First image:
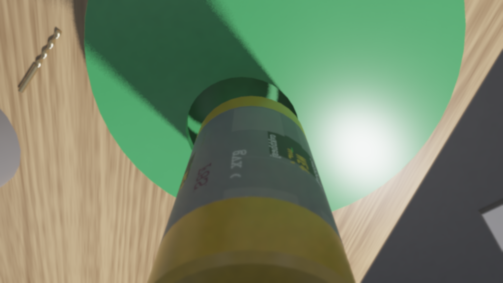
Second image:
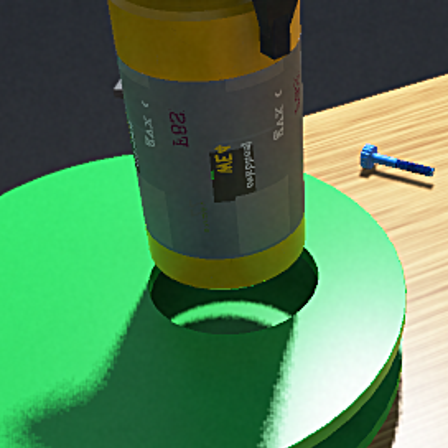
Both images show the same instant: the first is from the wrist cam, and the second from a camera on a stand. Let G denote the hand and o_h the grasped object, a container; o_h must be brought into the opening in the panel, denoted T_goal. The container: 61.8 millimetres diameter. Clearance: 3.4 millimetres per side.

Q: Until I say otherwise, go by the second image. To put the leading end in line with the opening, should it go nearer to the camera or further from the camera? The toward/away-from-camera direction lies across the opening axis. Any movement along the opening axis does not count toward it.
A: nearer
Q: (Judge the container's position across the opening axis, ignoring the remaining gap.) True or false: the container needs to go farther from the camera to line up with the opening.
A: False
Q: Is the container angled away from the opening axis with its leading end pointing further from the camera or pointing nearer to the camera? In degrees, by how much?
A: 0°
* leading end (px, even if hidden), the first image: (251, 146)
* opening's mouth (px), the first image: (242, 132)
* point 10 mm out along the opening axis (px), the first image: (242, 140)
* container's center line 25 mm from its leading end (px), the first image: (251, 170)
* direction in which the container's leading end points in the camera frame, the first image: [0.00, -0.47, 0.88]
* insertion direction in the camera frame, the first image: [0.00, -0.47, 0.88]
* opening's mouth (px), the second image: (233, 277)
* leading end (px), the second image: (227, 243)
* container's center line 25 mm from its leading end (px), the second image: (222, 189)
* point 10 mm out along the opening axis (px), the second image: (231, 257)
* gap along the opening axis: 13 mm
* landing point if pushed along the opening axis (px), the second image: (230, 268)
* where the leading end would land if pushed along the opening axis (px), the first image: (251, 136)
